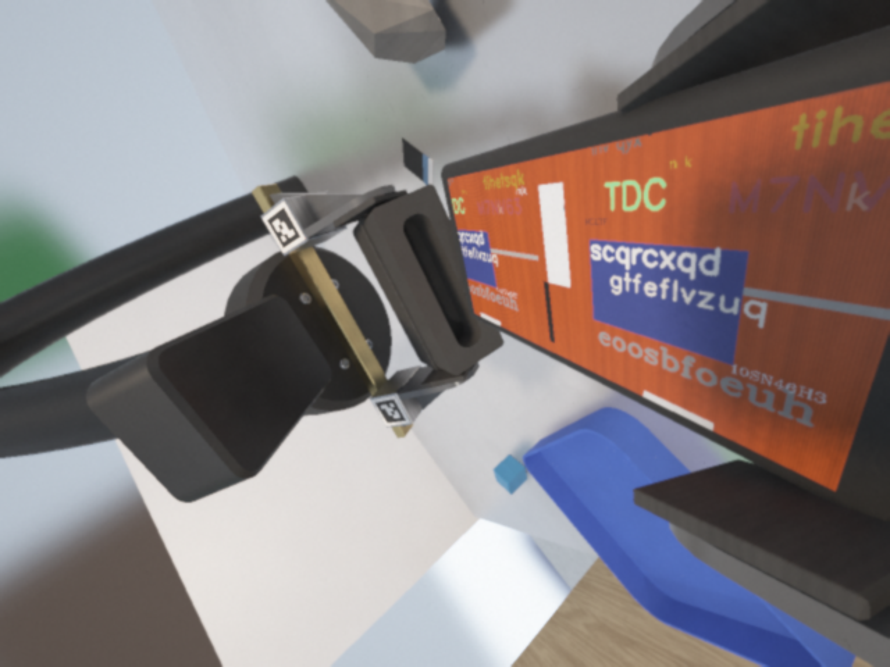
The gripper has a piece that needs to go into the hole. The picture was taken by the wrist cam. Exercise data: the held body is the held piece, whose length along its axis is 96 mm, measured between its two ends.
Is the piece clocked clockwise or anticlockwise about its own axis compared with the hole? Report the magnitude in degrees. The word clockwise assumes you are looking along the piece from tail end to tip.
clockwise, 8 degrees
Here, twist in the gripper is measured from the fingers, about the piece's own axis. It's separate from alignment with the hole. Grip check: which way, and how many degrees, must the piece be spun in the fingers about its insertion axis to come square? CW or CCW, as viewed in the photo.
CW 19°
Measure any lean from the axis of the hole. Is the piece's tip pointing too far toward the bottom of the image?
No
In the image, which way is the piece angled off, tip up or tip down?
Tip up
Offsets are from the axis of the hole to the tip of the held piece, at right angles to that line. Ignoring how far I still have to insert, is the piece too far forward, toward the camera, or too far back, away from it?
It's too far back.
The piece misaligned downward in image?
No
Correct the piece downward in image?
Yes
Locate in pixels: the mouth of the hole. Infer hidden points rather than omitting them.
x=444, y=283
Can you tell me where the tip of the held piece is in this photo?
x=465, y=246
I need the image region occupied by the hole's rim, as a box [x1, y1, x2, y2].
[398, 209, 484, 352]
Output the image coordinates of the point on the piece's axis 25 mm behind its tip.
x=510, y=253
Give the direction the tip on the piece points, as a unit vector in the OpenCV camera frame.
[-0.41, -0.29, 0.86]
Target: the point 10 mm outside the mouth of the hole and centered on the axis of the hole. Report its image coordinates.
x=455, y=282
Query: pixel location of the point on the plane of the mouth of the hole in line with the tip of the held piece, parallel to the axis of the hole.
x=446, y=252
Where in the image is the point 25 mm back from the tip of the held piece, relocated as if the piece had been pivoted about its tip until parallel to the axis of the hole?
x=508, y=232
